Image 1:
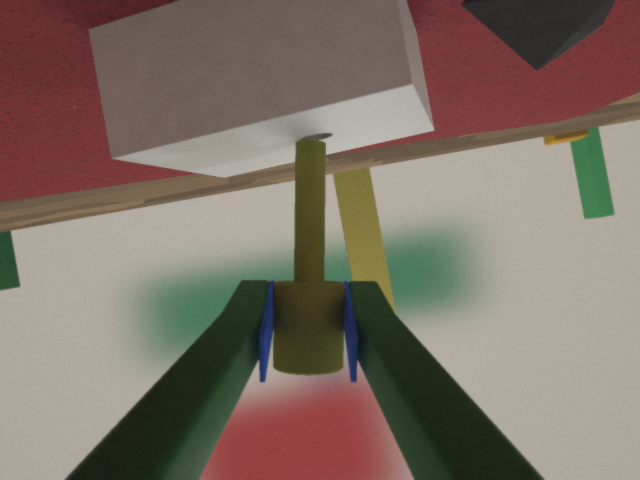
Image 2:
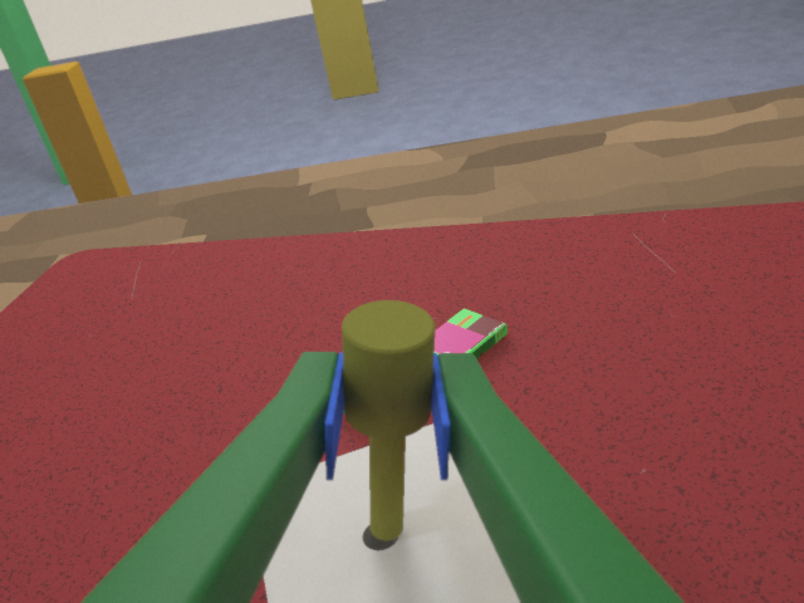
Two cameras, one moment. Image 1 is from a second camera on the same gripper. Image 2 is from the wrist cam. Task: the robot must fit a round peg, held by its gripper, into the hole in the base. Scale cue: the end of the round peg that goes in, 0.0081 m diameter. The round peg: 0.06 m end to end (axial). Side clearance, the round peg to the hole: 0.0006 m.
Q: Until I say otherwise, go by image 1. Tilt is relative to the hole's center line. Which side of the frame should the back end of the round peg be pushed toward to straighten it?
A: Right
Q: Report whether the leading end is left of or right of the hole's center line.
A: left
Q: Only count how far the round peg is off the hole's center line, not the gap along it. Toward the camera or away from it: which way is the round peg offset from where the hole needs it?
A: Away
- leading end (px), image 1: [310, 142]
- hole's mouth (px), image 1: [315, 137]
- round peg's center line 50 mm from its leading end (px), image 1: [308, 331]
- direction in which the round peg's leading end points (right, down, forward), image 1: [0.01, -1.00, 0.01]
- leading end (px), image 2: [386, 527]
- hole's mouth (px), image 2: [381, 534]
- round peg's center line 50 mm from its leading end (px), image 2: [388, 362]
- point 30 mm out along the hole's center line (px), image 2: [355, 444]
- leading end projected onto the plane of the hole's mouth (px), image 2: [387, 529]
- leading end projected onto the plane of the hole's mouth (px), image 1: [310, 139]
